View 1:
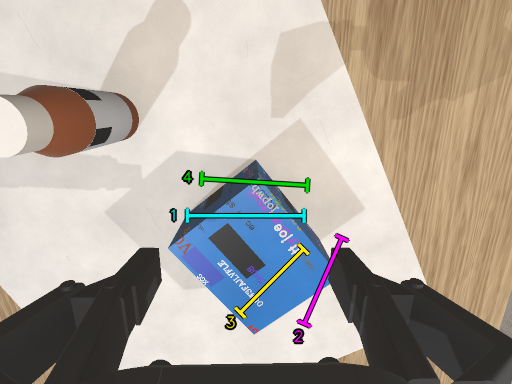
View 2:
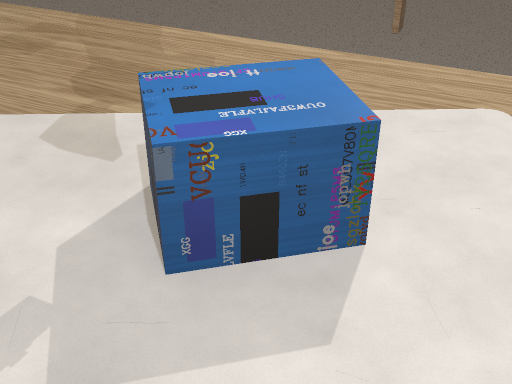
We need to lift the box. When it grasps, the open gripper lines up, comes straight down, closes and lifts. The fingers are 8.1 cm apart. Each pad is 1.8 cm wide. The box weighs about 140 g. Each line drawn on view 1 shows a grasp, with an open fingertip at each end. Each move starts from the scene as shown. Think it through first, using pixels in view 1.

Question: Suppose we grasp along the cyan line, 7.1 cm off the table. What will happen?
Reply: Open fingertips: [187, 215] and [304, 215]
Way in: clear.
Between the pads: nothing. They close 0.2 cm short of it.
Answer: The fingers miss it, and close on air.

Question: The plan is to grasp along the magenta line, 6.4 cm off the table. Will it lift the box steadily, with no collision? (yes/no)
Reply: Open fingertips: [304, 323] and [341, 238]
Way in: clear.
The fingers overlap it by 0.5 cm from their tips.
They meet a corner or a slope.
That's too steep for friction to hold.
Answer: no
